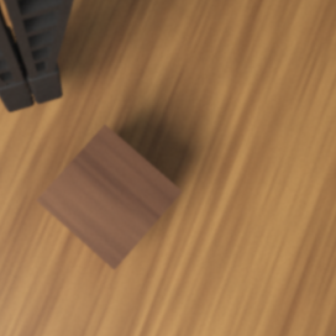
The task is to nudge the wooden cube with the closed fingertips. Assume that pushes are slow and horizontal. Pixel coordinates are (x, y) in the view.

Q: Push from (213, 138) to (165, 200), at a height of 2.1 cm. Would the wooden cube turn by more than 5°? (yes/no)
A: yes
